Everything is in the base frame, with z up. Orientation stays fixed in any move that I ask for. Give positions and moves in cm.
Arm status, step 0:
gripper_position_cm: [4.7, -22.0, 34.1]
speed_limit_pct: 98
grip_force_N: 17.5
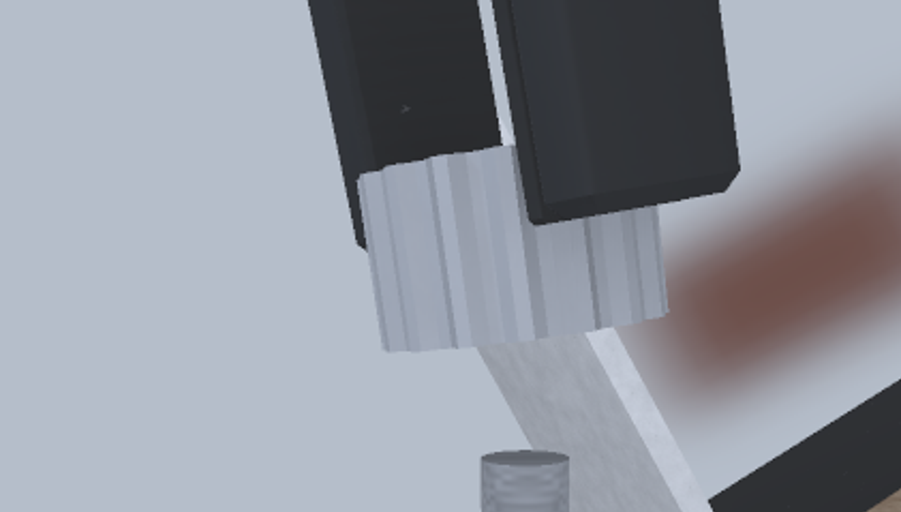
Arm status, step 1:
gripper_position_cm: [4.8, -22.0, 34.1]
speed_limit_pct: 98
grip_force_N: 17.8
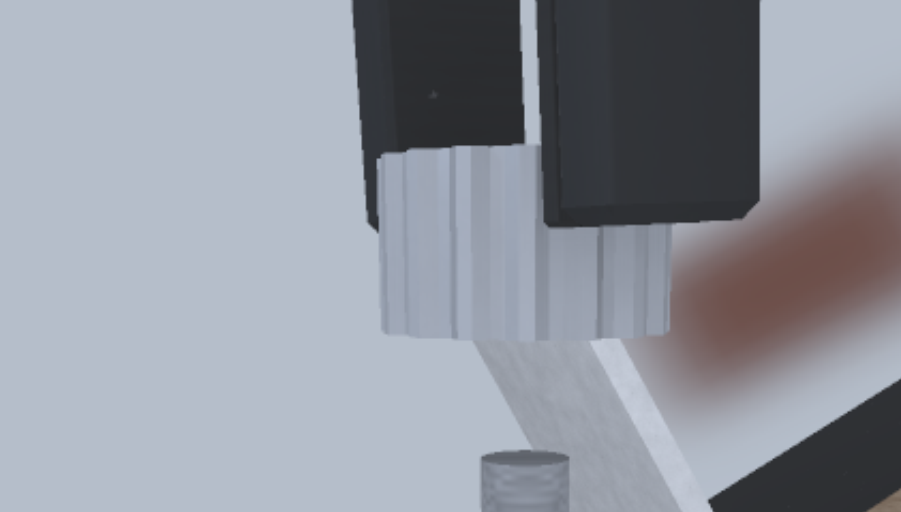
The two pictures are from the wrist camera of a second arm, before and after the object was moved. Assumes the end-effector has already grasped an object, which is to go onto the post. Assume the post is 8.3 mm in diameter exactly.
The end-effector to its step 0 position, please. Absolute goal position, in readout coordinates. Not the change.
[4.7, -22.0, 34.1]
